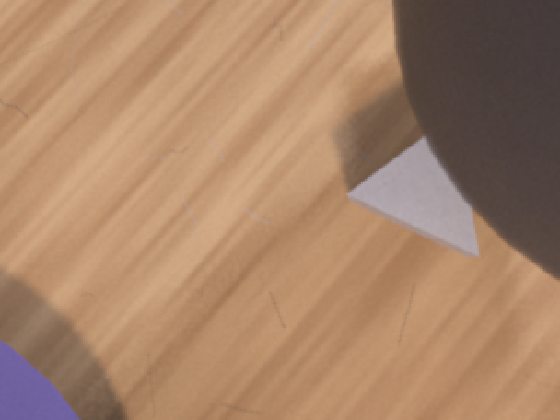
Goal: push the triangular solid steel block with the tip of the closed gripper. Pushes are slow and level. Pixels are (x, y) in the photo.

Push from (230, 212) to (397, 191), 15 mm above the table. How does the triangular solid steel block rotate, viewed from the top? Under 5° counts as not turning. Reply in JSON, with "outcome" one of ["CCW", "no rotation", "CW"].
{"outcome": "no rotation"}
